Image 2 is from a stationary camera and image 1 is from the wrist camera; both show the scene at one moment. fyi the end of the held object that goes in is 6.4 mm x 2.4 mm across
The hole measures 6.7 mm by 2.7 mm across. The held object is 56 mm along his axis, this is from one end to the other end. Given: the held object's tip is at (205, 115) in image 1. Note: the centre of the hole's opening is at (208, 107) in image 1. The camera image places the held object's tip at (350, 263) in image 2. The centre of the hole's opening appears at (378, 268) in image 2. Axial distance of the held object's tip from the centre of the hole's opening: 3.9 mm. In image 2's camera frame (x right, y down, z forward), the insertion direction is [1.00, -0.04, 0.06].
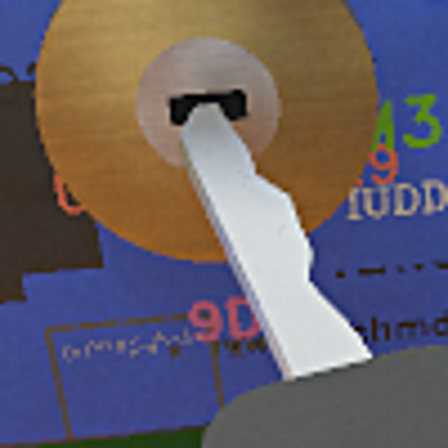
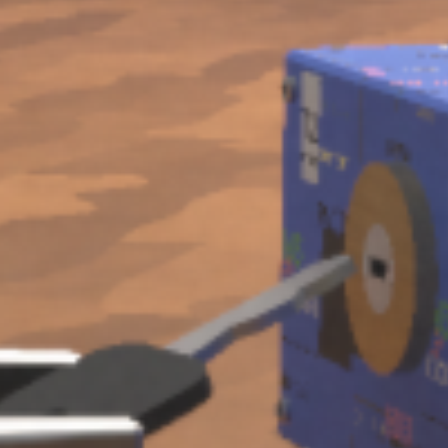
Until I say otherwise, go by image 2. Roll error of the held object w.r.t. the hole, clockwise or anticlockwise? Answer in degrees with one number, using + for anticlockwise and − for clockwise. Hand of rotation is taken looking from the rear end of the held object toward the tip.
-4
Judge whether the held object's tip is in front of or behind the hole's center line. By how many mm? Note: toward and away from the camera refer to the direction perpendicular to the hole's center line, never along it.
0 mm
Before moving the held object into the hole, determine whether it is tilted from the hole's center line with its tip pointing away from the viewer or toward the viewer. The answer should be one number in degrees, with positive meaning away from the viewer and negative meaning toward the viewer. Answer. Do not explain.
15
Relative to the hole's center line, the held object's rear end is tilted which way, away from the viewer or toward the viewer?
Toward
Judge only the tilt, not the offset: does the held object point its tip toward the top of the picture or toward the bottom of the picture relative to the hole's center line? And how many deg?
Up, 24°
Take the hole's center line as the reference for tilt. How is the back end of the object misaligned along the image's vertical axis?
Tilted down
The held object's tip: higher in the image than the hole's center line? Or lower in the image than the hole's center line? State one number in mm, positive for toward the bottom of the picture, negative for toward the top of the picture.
-1
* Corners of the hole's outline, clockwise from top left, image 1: (167, 96), (244, 89), (248, 118), (171, 125)
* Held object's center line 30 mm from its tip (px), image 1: (332, 373)
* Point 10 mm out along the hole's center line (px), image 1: (205, 153)
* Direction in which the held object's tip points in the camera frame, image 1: [-0.38, -0.77, 0.51]
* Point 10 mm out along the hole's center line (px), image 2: (307, 271)
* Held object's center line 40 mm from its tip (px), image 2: (121, 391)
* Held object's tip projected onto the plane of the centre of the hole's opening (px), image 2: (378, 262)
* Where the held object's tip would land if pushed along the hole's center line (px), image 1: (206, 98)
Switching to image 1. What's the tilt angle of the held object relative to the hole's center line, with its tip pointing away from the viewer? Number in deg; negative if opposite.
-19
